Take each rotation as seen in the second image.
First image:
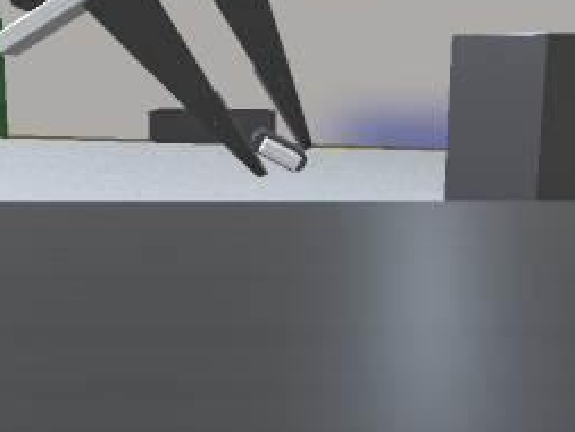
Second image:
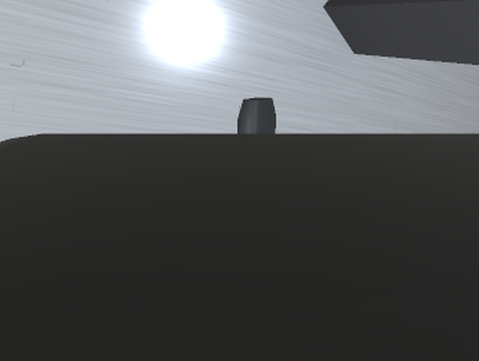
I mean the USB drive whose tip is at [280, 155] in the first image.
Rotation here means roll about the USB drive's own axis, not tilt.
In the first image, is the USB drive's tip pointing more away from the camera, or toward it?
Toward
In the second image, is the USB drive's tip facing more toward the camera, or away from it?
Away
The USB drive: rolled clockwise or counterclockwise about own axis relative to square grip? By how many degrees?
30 deg clockwise
